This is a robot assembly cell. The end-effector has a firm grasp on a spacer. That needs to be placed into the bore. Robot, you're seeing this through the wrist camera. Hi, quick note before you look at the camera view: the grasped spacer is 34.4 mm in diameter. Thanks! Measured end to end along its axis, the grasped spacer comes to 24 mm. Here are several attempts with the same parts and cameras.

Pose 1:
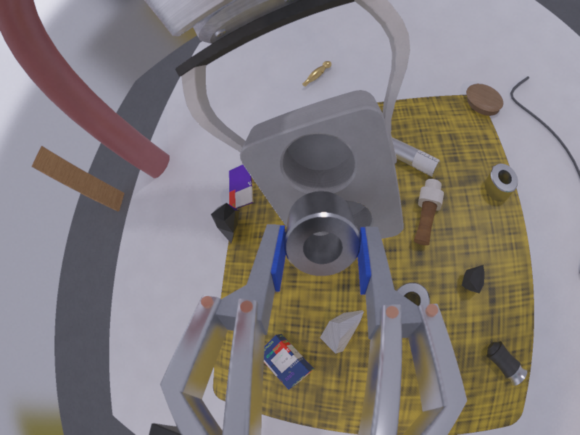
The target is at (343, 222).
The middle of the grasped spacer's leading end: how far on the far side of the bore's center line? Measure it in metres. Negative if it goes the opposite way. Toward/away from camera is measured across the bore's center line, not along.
-0.017
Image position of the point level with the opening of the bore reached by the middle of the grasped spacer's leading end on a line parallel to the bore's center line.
(320, 203)
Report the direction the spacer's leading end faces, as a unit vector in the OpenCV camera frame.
[0.06, -0.48, 0.88]

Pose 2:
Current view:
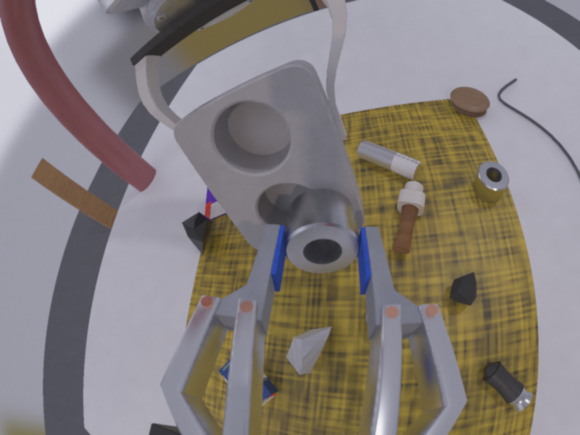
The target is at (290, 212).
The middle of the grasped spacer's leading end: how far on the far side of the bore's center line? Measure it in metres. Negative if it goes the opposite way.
-0.002
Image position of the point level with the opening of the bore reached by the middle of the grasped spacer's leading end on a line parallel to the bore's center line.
(320, 213)
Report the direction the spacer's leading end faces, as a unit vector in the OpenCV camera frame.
[0.05, -0.67, 0.74]

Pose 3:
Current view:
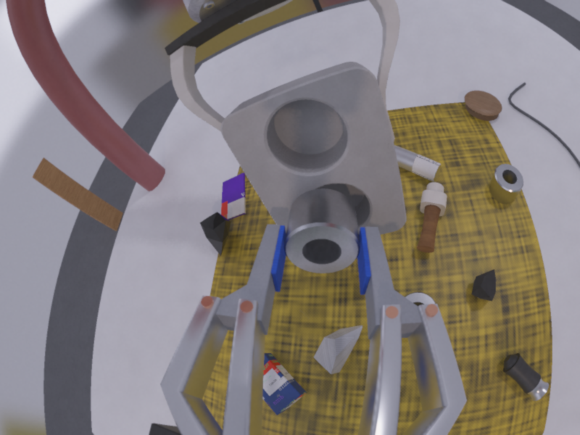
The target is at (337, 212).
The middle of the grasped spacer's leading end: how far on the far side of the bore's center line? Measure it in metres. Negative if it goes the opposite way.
-0.002
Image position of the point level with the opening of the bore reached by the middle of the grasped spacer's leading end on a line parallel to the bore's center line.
(322, 210)
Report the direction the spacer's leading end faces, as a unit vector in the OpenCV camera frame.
[0.11, -0.67, 0.74]

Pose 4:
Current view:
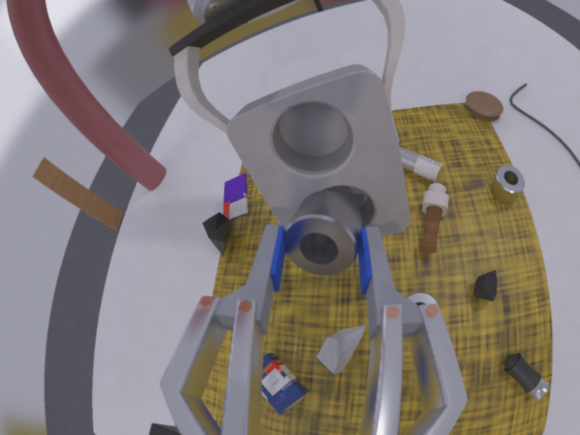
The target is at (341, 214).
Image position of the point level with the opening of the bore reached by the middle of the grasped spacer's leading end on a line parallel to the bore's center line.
(329, 214)
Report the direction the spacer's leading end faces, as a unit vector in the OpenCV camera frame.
[0.31, -0.51, 0.80]

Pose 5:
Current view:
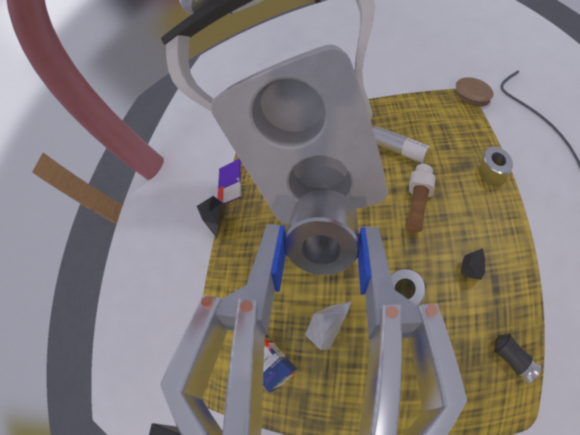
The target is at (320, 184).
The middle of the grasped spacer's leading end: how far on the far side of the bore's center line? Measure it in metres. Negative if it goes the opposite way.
0.007
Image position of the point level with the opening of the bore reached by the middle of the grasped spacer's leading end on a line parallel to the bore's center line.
(325, 194)
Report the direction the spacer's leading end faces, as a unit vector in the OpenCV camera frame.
[0.17, -0.57, 0.80]

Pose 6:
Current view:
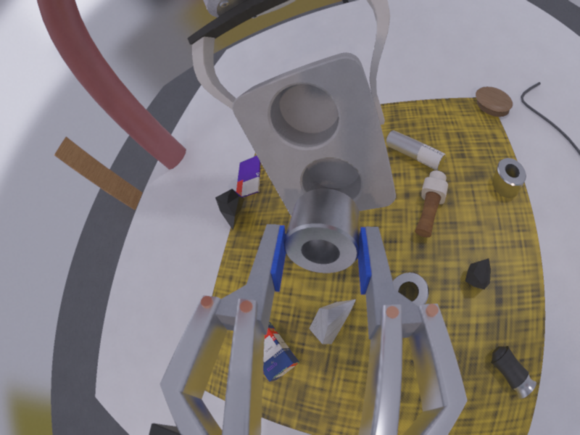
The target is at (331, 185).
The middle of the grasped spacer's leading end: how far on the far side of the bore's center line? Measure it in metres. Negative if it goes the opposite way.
0.000
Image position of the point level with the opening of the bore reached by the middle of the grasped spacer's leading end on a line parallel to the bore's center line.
(330, 184)
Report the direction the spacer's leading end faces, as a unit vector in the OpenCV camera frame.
[0.21, -0.68, 0.70]

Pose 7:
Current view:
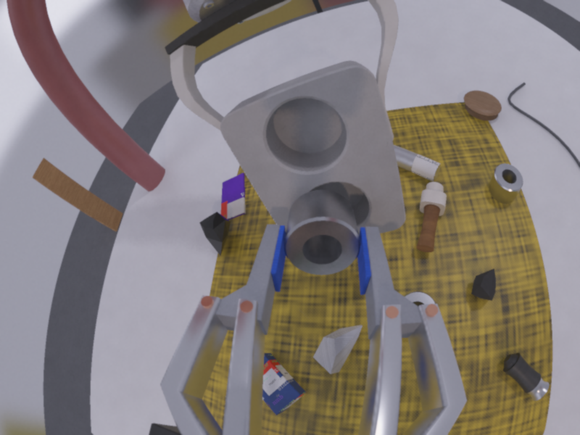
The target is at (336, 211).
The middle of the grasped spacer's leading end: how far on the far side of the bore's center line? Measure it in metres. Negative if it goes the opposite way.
0.001
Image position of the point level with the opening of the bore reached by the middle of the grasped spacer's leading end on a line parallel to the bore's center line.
(321, 213)
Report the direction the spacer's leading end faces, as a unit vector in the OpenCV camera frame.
[0.08, -0.56, 0.82]

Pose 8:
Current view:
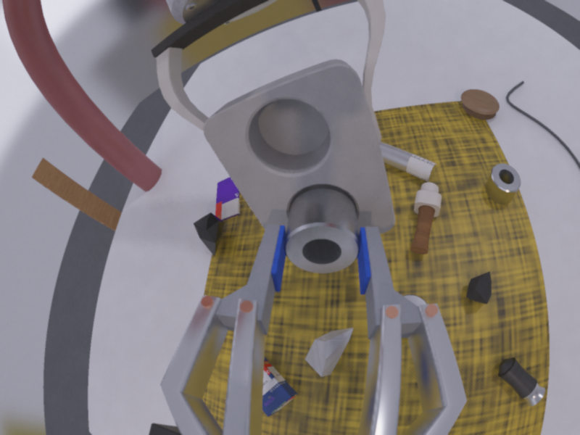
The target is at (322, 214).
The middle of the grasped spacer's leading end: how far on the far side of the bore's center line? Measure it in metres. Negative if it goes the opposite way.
0.000
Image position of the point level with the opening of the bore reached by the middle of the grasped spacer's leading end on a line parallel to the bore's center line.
(322, 214)
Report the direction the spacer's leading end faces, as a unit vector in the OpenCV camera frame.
[0.11, -0.67, 0.74]
